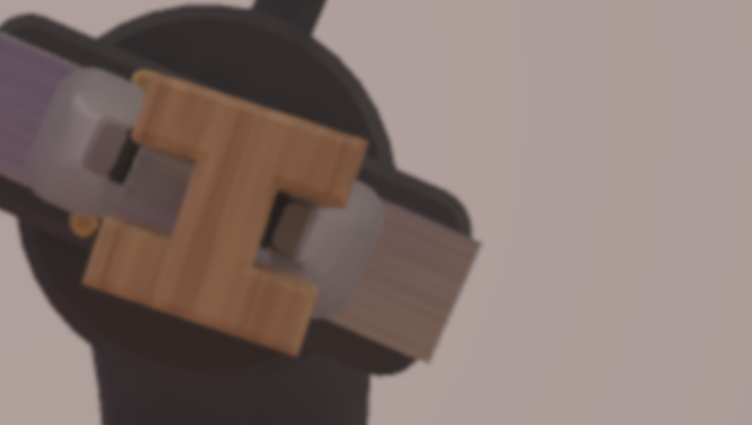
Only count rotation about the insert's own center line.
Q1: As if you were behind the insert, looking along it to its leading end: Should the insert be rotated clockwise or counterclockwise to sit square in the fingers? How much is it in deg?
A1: 5° counterclockwise
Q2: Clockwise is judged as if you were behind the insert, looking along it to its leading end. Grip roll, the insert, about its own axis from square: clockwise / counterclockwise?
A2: Clockwise
